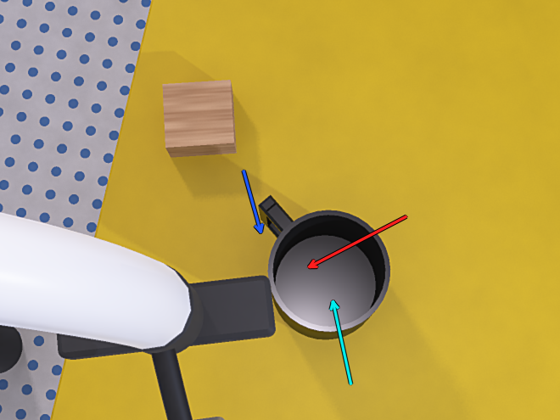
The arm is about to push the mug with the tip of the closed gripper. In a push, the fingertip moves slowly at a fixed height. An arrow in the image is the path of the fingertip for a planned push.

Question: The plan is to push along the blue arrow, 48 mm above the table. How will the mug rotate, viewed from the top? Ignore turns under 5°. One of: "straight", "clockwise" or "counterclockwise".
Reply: counterclockwise
